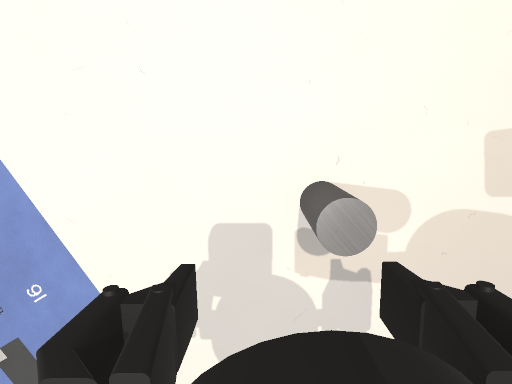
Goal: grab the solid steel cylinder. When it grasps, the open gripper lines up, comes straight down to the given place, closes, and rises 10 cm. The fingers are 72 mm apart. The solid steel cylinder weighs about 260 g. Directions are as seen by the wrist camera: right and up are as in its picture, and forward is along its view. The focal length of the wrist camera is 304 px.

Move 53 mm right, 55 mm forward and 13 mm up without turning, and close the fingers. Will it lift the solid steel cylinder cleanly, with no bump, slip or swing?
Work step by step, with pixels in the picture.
Open fingertips: [307, 237] and [434, 235]
Their height above the table: 23 mm
Way in: a finger hits the solid steel cylinder at [319, 237].
Answer: No.
